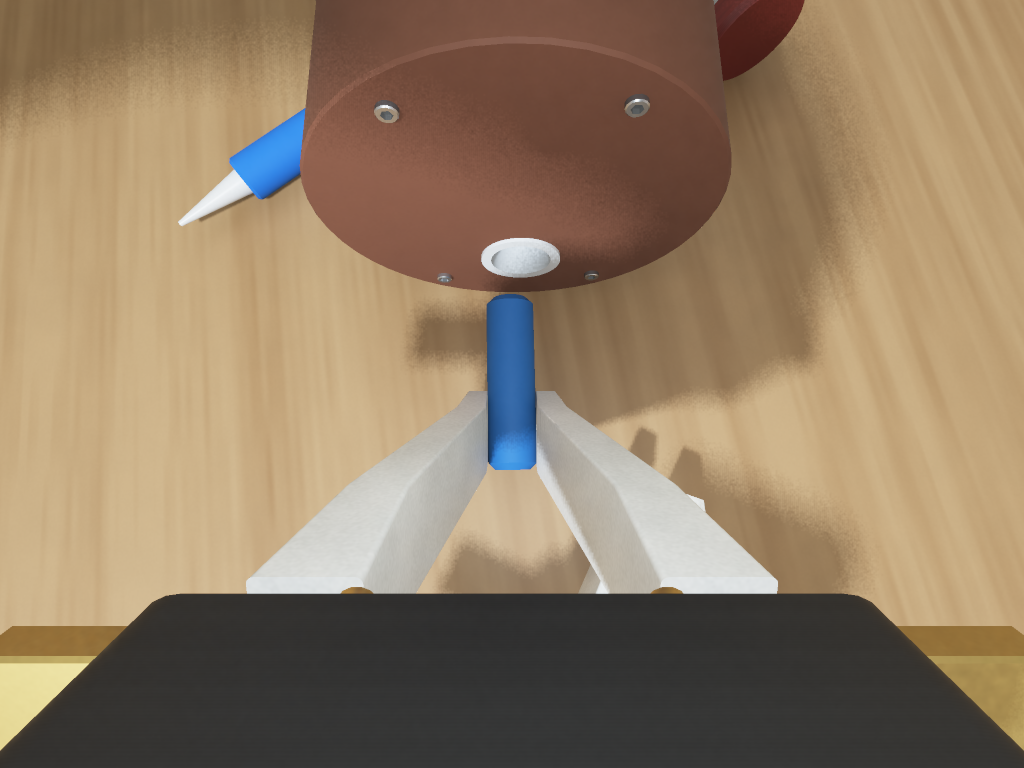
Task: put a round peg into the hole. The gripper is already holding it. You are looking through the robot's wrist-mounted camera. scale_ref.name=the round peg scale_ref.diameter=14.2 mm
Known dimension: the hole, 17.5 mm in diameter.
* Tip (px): [509, 299]
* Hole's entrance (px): [520, 260]
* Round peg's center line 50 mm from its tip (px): [512, 465]
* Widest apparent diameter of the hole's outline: 59 px
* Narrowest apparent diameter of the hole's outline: 27 px
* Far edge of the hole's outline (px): [520, 273]
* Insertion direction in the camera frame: [0.00, -0.97, 0.24]

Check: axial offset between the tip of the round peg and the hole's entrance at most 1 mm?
No
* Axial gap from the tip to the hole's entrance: 9.4 mm
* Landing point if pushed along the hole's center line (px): [509, 270]

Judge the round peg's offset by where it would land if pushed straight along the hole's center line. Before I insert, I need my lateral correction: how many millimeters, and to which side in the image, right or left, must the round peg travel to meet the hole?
3.4 mm, right

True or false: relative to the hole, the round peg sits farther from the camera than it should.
True

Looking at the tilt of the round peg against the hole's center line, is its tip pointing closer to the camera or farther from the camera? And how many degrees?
Closer, 5.1°
